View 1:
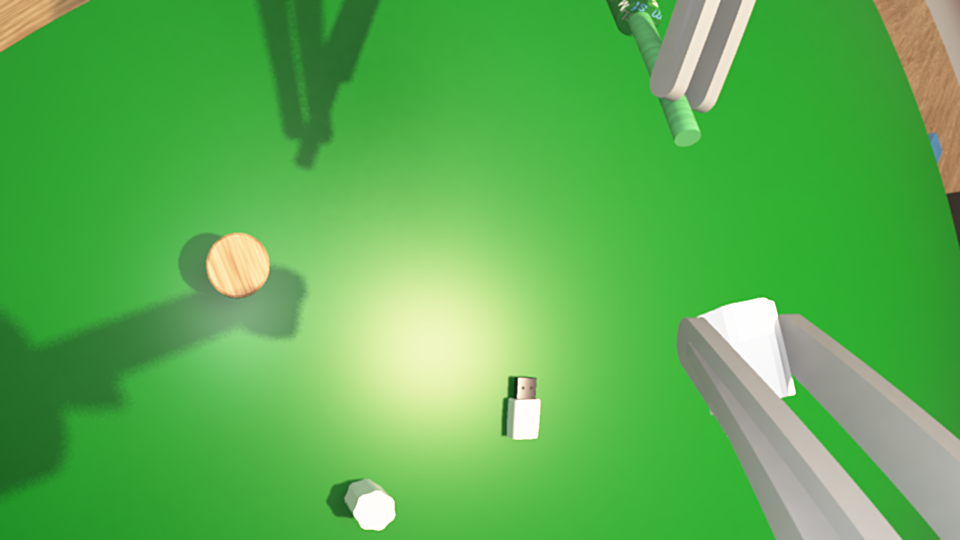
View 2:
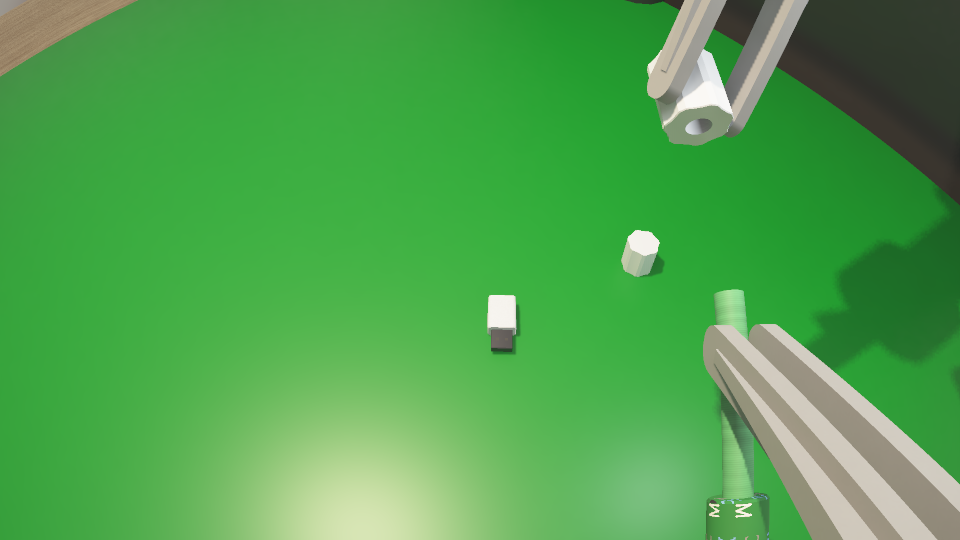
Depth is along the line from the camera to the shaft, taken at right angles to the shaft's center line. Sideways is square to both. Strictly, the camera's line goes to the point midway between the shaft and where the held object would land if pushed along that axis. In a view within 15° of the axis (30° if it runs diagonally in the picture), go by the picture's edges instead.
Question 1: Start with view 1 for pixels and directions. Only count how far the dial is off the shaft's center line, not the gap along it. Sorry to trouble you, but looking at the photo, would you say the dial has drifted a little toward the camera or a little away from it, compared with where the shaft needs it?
away

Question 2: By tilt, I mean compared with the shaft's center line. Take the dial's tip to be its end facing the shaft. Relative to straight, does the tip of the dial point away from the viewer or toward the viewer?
toward

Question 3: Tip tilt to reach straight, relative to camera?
5° away from the camera.

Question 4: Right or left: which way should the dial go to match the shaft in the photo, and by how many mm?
Right, 3 mm

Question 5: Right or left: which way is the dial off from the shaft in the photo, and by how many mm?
Left, 3 mm
